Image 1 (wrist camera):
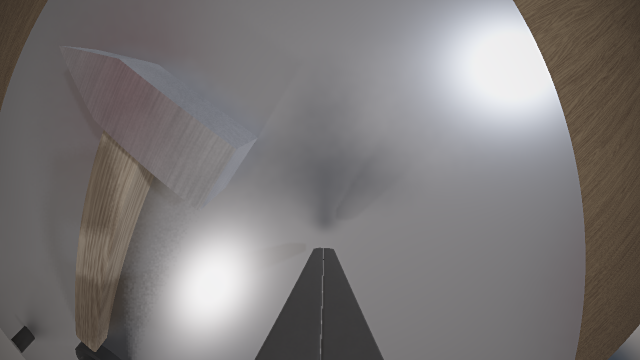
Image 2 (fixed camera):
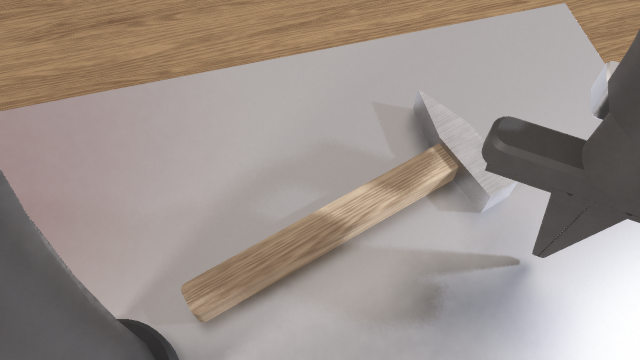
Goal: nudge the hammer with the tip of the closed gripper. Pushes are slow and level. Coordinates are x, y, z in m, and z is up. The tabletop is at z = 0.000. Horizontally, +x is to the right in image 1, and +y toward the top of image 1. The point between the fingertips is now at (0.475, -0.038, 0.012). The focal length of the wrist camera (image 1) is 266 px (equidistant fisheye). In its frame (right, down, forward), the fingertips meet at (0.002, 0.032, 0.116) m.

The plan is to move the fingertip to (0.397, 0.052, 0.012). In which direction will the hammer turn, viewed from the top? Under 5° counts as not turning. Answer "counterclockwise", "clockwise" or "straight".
counterclockwise
